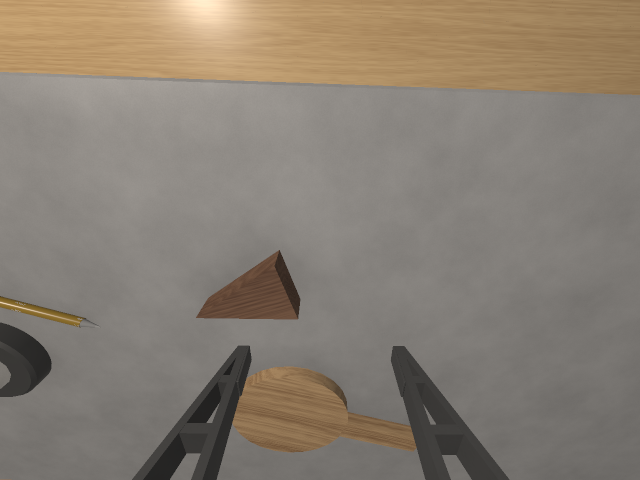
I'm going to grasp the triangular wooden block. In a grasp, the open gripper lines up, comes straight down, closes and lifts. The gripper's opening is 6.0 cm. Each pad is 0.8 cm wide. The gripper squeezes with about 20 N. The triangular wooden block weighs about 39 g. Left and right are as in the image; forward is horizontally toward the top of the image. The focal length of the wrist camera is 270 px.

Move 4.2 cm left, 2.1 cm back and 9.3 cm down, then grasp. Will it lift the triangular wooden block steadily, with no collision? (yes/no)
no
